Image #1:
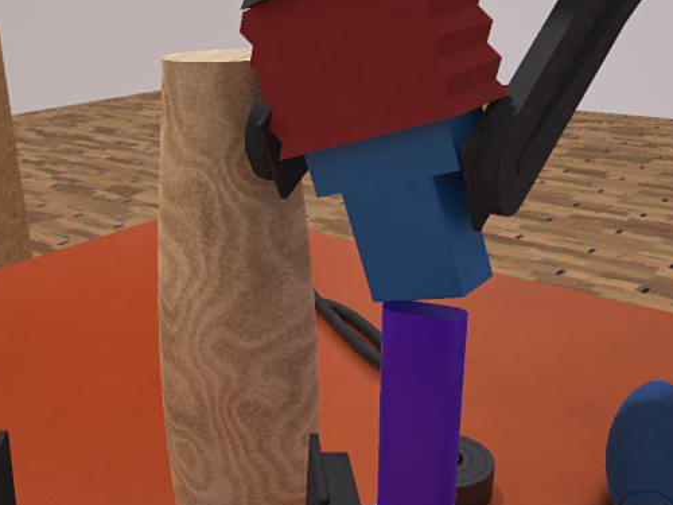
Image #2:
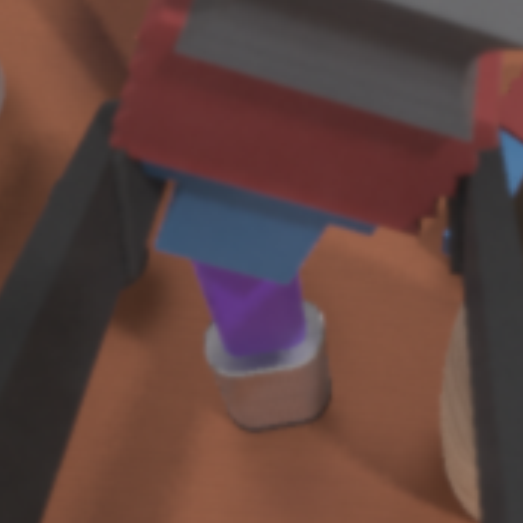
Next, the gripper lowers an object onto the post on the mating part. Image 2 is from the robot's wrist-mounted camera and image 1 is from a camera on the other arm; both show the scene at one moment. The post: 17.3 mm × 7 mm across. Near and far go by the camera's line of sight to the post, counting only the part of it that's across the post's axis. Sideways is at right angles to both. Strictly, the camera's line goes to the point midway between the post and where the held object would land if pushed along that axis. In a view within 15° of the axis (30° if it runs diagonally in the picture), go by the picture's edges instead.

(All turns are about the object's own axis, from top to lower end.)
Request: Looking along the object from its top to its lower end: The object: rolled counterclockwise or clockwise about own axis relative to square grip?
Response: clockwise
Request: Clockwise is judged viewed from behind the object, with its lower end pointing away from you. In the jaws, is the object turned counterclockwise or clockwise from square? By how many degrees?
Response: clockwise, 8 deg
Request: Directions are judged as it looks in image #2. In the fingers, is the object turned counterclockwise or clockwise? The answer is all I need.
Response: clockwise
